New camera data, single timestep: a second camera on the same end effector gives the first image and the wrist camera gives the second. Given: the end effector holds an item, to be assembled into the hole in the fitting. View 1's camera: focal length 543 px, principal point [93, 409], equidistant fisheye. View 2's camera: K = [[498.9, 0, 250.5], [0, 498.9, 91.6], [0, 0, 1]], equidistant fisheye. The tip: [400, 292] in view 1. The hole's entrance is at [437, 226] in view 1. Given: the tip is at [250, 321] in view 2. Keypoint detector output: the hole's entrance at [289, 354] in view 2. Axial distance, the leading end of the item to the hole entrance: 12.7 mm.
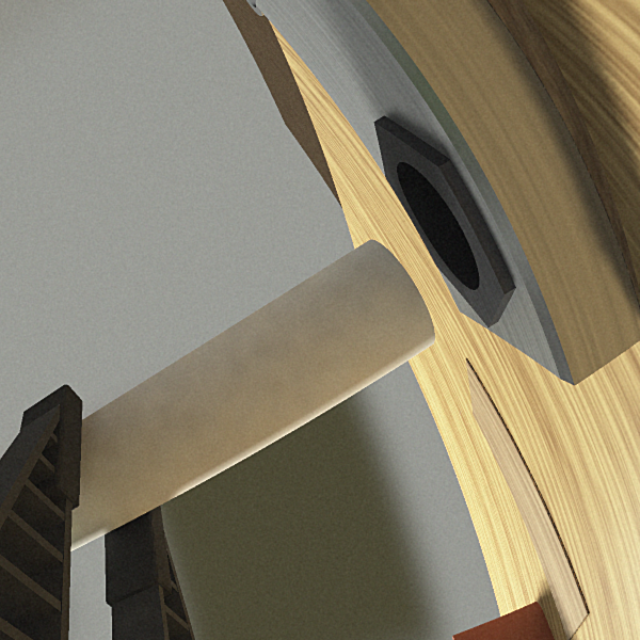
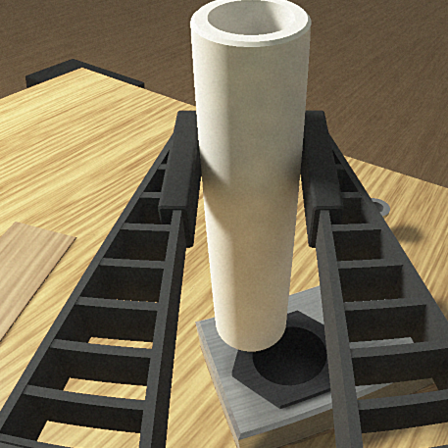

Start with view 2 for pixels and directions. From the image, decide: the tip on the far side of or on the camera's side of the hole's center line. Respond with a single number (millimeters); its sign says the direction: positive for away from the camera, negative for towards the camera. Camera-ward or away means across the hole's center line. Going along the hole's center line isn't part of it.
9.4
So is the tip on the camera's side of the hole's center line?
no
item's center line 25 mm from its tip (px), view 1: [313, 347]
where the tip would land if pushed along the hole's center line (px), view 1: [443, 265]
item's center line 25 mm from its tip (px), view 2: [250, 286]
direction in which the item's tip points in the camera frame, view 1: [0.80, -0.50, -0.32]
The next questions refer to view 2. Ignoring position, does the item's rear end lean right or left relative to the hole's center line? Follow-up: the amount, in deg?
3 degrees right
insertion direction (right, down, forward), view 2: [0.06, 0.90, 0.43]
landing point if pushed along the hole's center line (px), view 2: [252, 339]
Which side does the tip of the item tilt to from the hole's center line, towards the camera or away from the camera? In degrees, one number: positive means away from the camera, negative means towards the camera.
7
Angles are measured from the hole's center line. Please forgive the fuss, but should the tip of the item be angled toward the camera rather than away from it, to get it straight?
Yes
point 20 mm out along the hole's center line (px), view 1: [361, 273]
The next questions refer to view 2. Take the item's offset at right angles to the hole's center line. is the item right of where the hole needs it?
no
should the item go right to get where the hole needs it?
yes
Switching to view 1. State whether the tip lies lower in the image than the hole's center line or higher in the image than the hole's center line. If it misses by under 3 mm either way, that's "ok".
lower
